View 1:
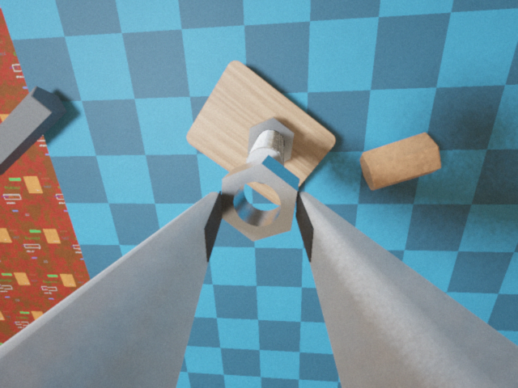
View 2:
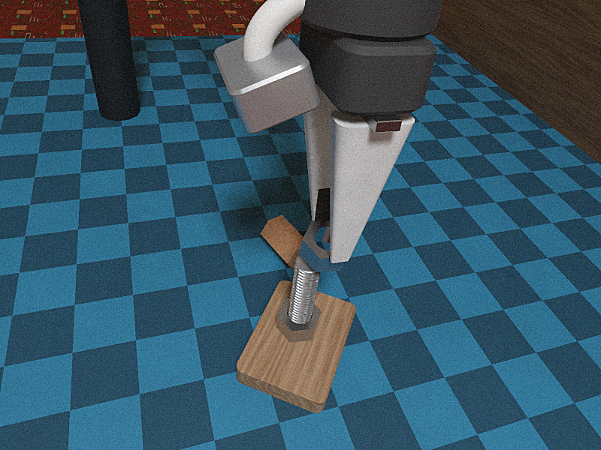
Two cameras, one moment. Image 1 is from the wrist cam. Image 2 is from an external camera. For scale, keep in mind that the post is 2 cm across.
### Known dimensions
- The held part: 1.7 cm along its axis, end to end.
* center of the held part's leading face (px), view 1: x=264, y=191
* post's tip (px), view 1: x=264, y=166
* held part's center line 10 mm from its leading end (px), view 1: x=260, y=198
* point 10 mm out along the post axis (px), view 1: x=262, y=171
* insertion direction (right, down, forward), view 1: [0.09, -0.36, 0.93]
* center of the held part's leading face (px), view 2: x=324, y=252
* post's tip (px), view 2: x=308, y=262
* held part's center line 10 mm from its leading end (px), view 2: x=326, y=244
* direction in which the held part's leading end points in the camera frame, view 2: [-0.14, 0.64, 0.76]
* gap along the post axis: 7.2 mm
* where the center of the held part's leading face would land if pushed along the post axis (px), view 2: x=322, y=259
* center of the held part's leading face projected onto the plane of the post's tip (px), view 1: x=265, y=186

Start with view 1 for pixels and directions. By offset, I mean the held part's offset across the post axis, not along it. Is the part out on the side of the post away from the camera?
Yes

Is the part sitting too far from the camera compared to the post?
Yes

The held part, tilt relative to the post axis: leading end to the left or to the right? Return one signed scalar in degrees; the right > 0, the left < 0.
+7

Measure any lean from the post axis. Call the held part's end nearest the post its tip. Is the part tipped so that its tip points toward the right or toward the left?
Its tip points toward the right.

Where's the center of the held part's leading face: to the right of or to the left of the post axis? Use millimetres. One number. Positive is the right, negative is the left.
+2.7
